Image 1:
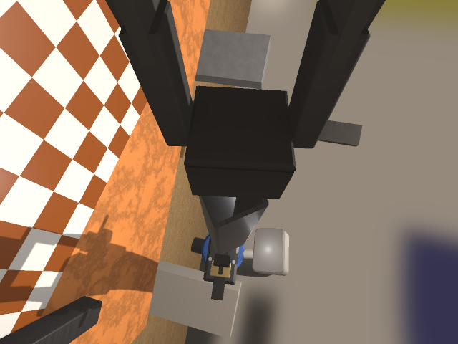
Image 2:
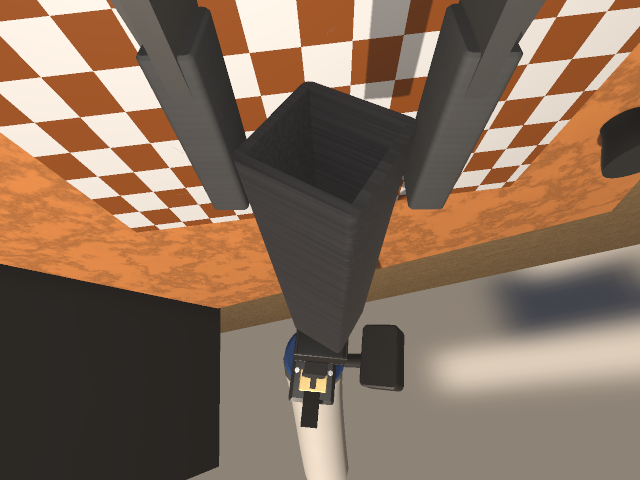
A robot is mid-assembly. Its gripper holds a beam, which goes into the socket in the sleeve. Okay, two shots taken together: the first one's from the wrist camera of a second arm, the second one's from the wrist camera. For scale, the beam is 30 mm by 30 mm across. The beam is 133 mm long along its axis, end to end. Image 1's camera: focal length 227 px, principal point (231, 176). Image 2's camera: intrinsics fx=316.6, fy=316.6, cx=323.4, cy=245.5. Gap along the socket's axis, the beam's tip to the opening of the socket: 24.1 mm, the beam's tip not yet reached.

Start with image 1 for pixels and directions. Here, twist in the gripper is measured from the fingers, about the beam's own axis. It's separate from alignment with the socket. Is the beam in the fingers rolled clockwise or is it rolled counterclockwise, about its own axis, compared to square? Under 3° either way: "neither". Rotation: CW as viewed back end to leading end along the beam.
clockwise

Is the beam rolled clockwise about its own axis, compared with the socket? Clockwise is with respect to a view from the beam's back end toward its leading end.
yes

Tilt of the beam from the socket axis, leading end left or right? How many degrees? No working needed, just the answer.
1° right

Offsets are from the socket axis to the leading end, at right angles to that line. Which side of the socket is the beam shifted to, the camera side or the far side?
The camera side, 2.4 mm.

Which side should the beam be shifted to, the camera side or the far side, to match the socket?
The far side, 2.4 mm.

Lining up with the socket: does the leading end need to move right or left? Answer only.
right

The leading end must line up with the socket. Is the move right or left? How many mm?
1.4 mm right

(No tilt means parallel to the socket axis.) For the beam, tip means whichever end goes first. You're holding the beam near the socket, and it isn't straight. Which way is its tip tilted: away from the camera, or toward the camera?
toward

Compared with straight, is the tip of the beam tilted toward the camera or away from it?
The tip is tilted 4° toward the camera.
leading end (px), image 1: (230, 190)
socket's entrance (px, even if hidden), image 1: (236, 161)
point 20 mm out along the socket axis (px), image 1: (234, 182)
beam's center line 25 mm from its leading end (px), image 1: (229, 205)
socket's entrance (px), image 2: (323, 330)
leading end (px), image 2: (329, 317)
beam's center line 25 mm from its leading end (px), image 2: (329, 303)
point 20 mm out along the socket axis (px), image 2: (324, 321)
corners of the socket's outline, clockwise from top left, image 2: (301, 304), (348, 309), (345, 357), (296, 352)
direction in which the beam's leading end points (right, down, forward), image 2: [0.02, 0.49, 0.87]
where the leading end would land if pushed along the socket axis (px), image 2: (326, 328)
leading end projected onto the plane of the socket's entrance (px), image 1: (232, 165)
